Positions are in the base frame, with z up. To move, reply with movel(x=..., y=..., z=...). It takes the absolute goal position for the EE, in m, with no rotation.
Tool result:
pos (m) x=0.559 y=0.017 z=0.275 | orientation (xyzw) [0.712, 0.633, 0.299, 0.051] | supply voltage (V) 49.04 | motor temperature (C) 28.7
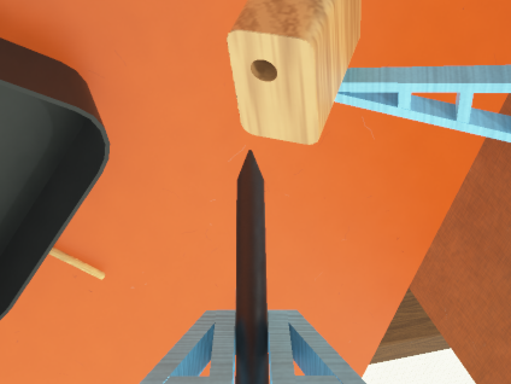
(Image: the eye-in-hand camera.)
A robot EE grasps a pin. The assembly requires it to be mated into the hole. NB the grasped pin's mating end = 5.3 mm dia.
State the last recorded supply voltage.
49.04 V
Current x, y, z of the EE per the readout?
x=0.559 y=0.017 z=0.275
